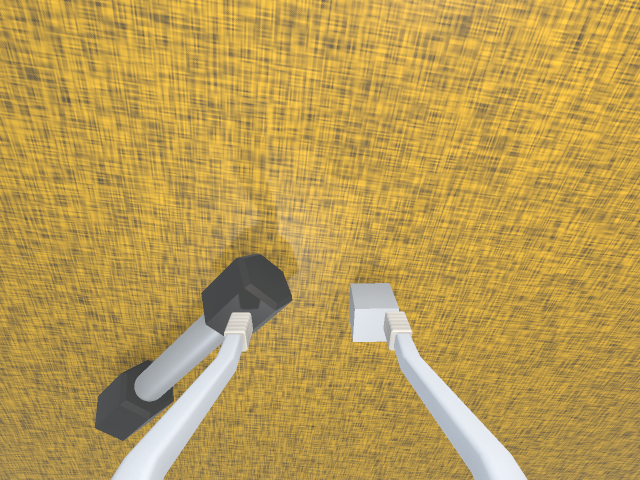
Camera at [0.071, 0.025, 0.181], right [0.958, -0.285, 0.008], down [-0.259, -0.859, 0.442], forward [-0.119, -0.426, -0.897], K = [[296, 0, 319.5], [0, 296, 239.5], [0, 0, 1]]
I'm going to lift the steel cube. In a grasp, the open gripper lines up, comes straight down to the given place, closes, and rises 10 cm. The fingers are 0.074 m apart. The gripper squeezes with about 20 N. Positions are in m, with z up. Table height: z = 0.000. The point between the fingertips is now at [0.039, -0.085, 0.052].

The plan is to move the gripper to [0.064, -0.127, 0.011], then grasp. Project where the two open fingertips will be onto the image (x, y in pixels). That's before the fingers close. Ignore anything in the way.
[318, 317] and [418, 316]

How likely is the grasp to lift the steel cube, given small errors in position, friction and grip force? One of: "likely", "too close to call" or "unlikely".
likely

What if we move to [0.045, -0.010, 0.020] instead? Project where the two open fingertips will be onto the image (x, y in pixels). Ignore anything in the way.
[222, 176] and [357, 176]

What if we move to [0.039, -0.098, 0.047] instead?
[262, 331] and [386, 330]

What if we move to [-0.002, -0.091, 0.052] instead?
[191, 345] and [318, 344]

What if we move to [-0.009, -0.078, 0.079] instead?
[145, 372] and [296, 371]
